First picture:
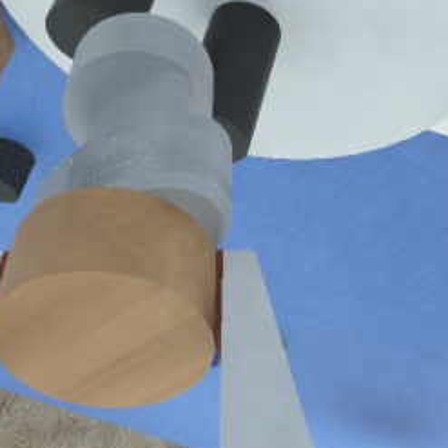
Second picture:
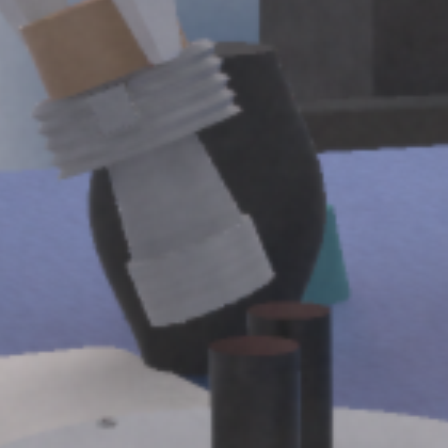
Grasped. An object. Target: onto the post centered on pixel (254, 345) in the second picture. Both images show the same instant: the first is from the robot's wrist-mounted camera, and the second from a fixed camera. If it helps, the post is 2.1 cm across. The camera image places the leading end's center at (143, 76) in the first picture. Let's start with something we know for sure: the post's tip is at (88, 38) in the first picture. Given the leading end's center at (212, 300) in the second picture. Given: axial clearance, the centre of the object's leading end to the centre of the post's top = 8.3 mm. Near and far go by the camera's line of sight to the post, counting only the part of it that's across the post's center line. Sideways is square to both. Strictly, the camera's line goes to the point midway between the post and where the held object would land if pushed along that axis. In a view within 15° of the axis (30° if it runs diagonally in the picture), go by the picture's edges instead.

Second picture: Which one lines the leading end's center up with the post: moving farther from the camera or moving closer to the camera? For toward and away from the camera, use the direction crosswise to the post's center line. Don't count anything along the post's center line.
closer
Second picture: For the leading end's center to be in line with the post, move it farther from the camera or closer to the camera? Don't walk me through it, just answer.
closer
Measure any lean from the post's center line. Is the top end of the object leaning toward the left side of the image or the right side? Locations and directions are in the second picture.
Left side
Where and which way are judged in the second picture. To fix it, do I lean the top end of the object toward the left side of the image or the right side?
Right side
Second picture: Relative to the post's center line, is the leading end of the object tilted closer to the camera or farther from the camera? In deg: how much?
2.2 degrees closer
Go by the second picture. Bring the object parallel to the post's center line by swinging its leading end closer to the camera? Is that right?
no
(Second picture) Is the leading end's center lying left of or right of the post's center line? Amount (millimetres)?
9.5 mm left
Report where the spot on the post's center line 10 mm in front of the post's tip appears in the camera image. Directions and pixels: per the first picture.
(74, 70)
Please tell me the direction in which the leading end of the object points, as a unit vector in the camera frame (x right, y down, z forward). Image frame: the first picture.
[0.00, -0.70, 0.71]
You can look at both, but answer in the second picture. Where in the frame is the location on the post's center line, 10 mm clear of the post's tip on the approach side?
(253, 303)
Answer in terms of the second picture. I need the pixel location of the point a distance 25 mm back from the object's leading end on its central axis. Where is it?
(171, 200)
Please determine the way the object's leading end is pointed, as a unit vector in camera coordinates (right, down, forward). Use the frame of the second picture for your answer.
[0.36, 0.89, 0.28]
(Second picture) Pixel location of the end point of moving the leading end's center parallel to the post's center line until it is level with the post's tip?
(213, 334)
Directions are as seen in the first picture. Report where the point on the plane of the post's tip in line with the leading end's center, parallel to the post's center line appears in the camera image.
(154, 48)
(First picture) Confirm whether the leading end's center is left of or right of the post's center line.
right
